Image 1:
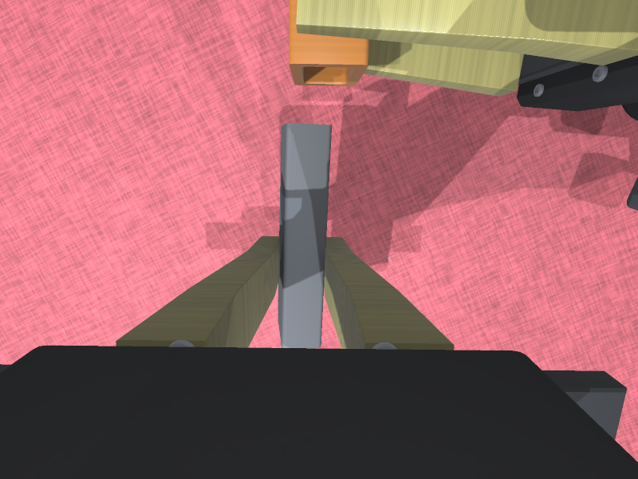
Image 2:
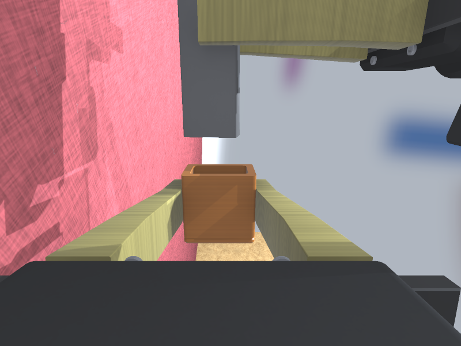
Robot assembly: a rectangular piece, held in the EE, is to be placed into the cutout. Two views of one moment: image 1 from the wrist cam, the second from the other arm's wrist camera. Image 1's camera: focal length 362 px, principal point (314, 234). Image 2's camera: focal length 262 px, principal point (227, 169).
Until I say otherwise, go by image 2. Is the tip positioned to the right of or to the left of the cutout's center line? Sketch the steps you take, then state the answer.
Tip at (212, 135), cutout at (219, 169)
Gap along the axis ≈ 17.9 mm
Pushed straight in, it lands at (212, 165)
Its miss has a component of 6.5 px to the left
Scale that way ≈ 1.72 px/mm
Offset = 6.5 / 1.72 = 3.8 mm
=> Left
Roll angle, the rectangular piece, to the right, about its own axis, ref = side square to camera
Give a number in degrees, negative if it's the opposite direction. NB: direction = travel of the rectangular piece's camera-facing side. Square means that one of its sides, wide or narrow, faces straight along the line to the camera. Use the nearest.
-12
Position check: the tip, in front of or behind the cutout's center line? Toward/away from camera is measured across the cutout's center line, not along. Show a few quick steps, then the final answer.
Image 2: tip at (212, 135), cutout at (219, 169)
Image 1: tip at (304, 126), cutout at (326, 76)
Let g be the gap along the axis, d the offset away from image 2's camera, and s the offset to the right in image 2
s ≈ -3.8 mm
In image 2 it looks 19.5 mm out along the axis: 0.97 g + 0.25 d = 19.5
In image 1 it looks -8.5 mm across the axis (right is positive): -1.0 d - 0.01 s = -8.5
Solving: g = 17.9 mm, d = 8.5 mm
=> Behind
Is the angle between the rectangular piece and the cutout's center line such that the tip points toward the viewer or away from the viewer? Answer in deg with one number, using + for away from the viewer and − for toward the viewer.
-1
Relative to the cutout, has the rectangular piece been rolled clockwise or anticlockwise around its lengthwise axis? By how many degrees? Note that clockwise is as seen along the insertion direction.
9° clockwise
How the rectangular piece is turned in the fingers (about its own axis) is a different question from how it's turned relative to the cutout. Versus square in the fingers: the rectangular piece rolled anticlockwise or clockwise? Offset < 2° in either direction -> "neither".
Clockwise
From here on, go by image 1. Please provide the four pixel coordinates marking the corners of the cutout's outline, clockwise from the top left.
(301, 66), (355, 67), (346, 84), (303, 83)
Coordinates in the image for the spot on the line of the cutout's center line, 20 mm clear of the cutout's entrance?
(325, 131)
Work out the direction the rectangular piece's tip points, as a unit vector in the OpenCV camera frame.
[0.04, -0.97, -0.23]
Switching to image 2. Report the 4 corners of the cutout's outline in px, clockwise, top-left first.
(193, 165), (246, 165), (248, 173), (189, 173)
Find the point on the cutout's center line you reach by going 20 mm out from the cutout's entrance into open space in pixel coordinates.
(219, 134)
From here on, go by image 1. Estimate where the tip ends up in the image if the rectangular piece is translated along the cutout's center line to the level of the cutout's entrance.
(304, 78)
